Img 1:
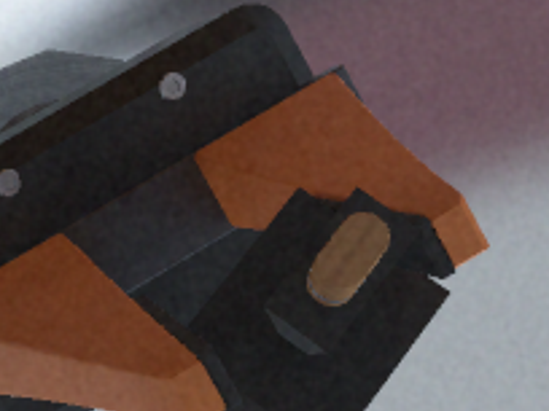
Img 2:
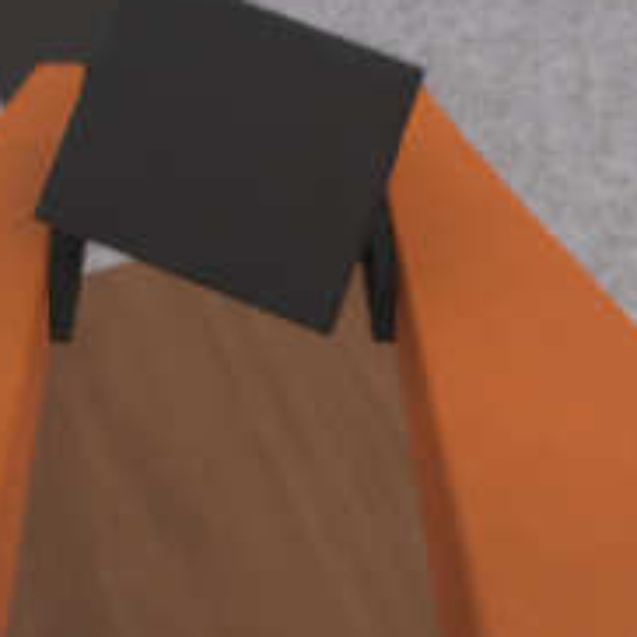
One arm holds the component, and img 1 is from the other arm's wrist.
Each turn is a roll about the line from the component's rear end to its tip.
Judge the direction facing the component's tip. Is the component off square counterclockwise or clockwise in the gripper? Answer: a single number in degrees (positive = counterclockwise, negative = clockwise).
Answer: +21
